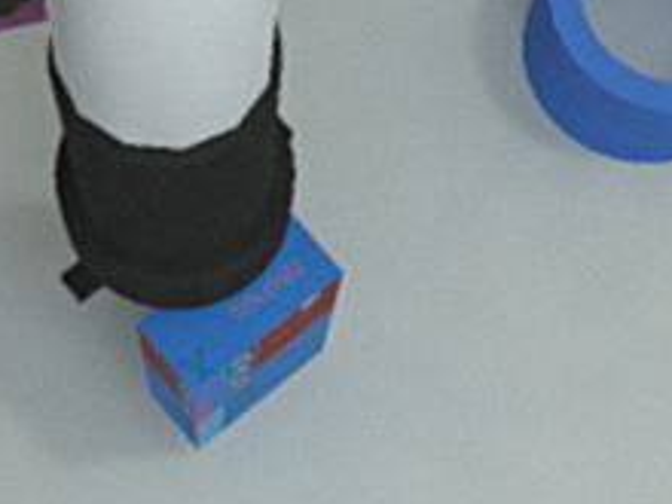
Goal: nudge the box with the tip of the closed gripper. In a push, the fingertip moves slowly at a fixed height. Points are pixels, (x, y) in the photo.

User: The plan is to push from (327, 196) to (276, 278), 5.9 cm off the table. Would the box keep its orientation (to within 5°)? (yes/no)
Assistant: yes

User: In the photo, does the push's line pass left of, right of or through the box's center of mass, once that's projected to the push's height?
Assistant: Through it

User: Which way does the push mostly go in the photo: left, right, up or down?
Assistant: down
